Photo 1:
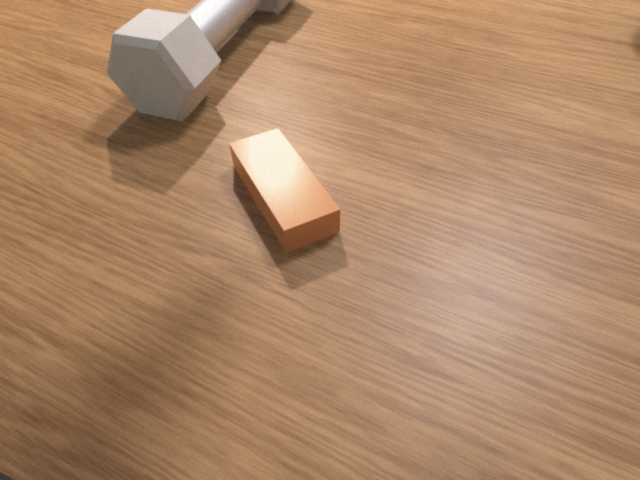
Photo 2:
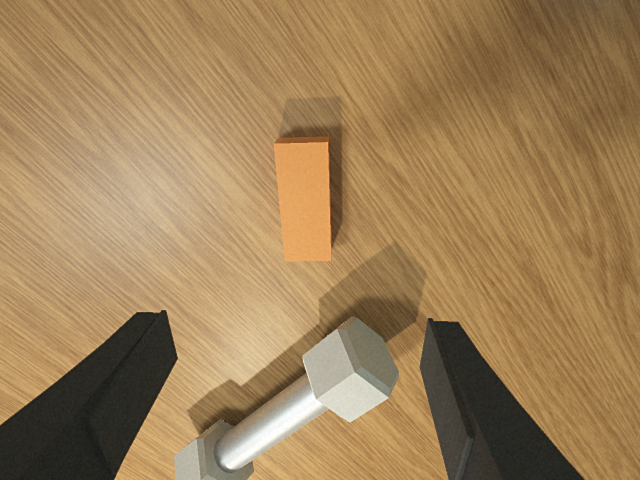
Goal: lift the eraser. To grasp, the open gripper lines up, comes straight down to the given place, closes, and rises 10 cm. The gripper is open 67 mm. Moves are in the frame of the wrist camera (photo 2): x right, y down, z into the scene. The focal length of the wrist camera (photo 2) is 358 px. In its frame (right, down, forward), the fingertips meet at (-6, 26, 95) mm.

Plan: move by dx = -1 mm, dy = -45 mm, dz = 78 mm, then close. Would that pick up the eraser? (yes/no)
yes
